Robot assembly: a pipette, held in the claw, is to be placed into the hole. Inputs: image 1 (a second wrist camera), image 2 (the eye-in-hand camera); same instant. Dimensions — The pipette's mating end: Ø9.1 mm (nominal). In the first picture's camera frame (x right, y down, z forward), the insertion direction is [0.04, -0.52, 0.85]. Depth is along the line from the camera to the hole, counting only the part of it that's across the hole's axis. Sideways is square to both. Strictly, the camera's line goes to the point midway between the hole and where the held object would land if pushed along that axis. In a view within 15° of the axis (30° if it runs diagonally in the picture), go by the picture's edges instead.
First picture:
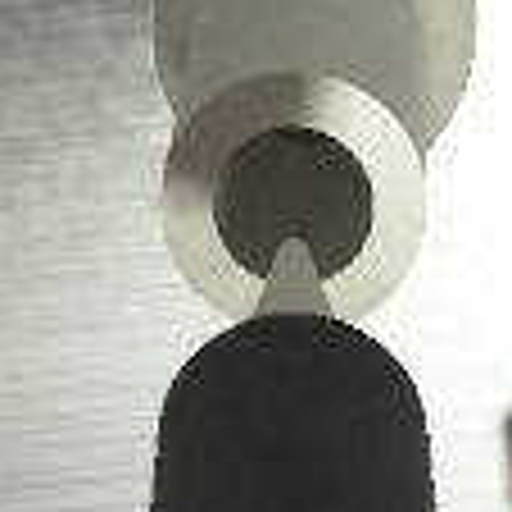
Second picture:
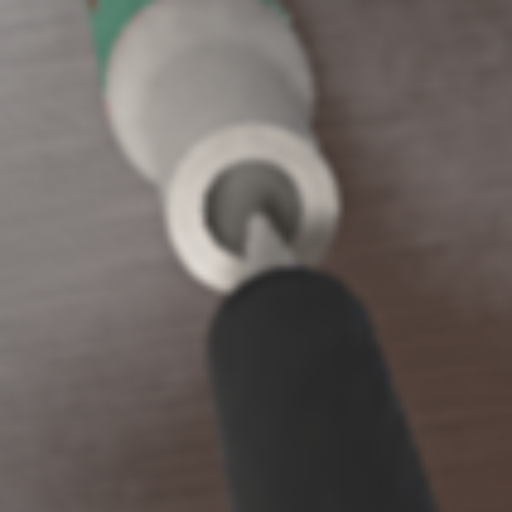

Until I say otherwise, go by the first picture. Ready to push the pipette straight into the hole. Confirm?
Not yet. Tilt the pipette's rear end 2° to the left, pivoting on its tip. Move the pipette 1 mm nearer to the camera. Then push it straight in.
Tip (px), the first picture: (293,252)
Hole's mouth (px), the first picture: (293,207)
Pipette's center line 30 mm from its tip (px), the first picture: (293,439)
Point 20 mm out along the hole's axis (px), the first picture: (280,318)
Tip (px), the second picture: (258,224)
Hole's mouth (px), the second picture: (252,209)
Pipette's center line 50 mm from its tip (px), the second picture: (318,455)
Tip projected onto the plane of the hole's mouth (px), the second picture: (250,202)
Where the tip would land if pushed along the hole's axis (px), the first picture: (297,218)
